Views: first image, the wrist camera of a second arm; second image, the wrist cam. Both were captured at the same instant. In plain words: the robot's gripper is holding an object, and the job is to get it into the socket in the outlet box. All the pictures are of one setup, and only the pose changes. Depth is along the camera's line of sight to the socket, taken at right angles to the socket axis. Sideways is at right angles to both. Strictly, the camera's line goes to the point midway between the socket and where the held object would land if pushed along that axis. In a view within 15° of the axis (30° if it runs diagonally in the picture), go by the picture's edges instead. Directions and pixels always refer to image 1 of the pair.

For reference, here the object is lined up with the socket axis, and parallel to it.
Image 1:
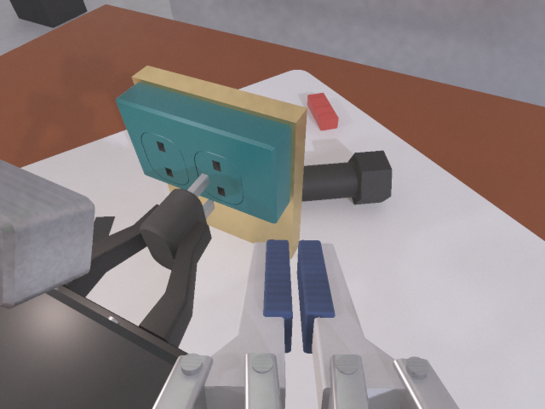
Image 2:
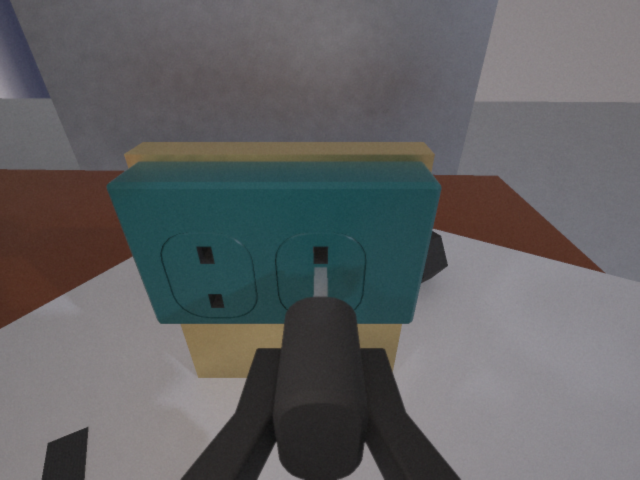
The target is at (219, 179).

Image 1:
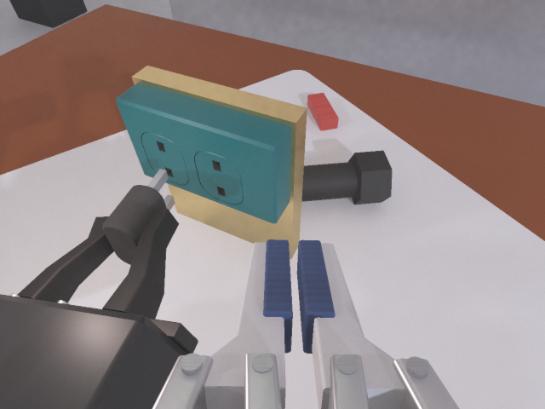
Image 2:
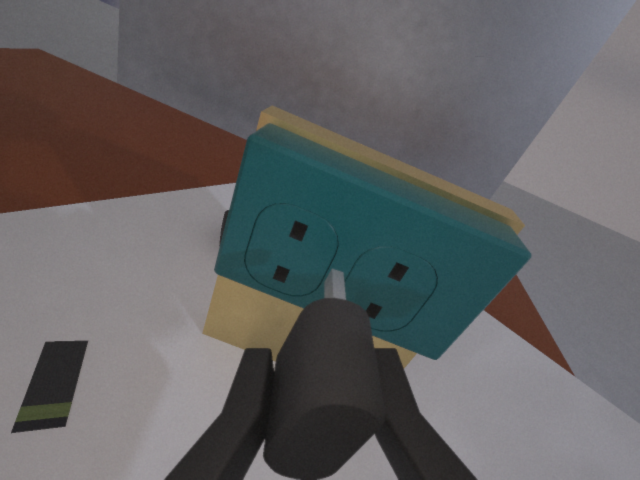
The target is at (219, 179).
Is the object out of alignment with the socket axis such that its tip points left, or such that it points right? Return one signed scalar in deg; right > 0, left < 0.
-7
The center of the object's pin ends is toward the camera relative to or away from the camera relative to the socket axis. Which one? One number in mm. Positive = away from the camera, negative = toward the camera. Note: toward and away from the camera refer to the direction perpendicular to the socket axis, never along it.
14.6
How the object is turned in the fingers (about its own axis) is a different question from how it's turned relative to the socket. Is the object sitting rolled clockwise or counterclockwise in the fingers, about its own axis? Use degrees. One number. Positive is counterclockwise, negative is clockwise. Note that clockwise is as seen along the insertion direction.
-23

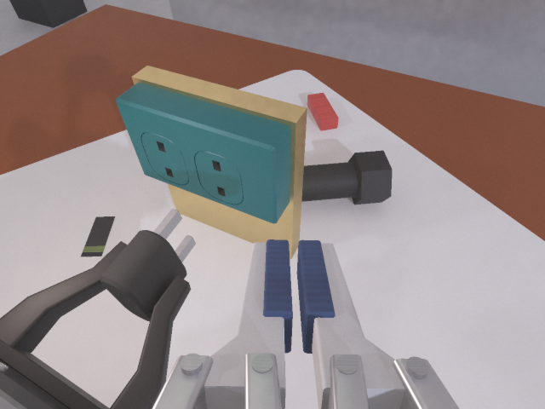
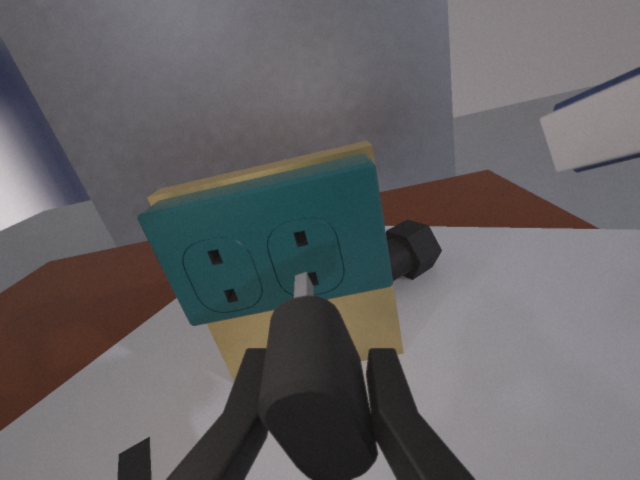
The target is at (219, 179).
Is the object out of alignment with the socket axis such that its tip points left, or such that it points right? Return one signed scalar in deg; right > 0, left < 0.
-2
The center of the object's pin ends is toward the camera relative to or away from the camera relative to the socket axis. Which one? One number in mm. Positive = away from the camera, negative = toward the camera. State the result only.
-5.8
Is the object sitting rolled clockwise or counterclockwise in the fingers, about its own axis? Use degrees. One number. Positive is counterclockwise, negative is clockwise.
21
